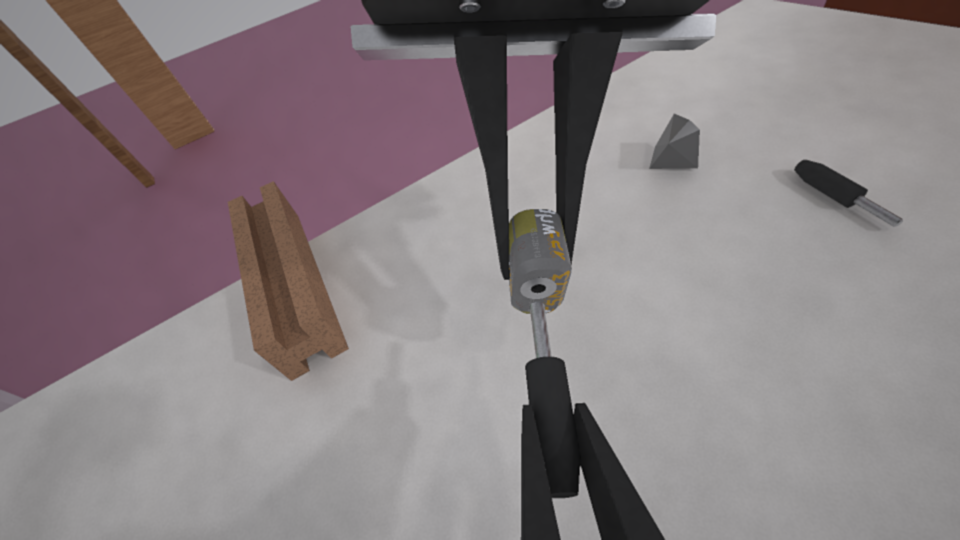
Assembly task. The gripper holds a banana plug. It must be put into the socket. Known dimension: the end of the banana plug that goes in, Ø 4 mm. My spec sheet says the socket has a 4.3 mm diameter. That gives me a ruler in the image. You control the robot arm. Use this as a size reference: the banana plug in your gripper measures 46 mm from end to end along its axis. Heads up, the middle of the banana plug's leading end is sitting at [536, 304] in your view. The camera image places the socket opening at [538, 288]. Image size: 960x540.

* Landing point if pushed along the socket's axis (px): [534, 292]
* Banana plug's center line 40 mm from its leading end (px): [558, 462]

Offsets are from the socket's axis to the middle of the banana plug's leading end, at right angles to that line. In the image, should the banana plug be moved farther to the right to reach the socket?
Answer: Yes

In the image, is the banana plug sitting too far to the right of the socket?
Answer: No
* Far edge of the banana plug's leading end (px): [537, 307]
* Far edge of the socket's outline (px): [539, 292]
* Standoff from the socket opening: 4.0 mm
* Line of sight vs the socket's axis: 55 deg

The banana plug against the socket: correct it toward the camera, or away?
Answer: toward the camera

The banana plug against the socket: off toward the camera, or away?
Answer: away
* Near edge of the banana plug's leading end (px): [536, 301]
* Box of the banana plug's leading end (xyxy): [531, 301, 541, 307]

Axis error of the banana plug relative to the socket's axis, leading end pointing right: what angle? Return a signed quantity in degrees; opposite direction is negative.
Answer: 0
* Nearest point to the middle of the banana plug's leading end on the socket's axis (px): [540, 300]
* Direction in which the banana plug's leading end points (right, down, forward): [-0.02, -0.78, 0.63]
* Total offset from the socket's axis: 1.8 mm
